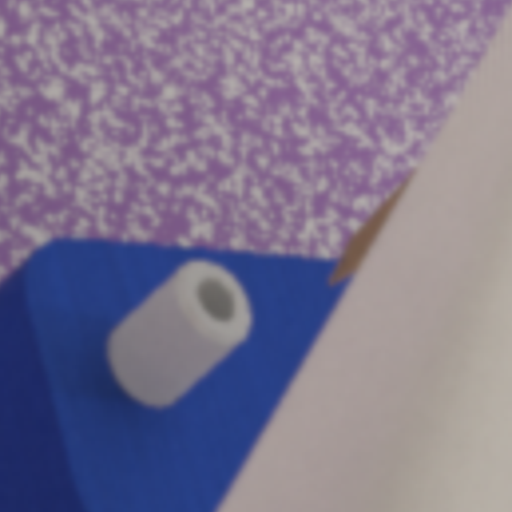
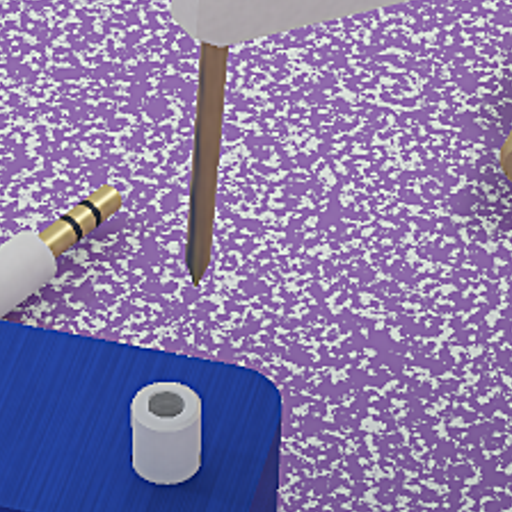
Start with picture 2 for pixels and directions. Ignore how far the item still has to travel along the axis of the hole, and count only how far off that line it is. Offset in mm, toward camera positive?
-5 mm
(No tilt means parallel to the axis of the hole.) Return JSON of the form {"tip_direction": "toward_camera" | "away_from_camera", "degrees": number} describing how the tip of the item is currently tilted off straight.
{"tip_direction": "away_from_camera", "degrees": 3}
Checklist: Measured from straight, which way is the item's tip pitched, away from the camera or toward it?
The tip is pitched 3° away from the camera.
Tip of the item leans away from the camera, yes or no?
Yes
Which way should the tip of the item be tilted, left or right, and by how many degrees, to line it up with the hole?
Right, 2 degrees
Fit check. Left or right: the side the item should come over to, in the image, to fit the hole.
Left
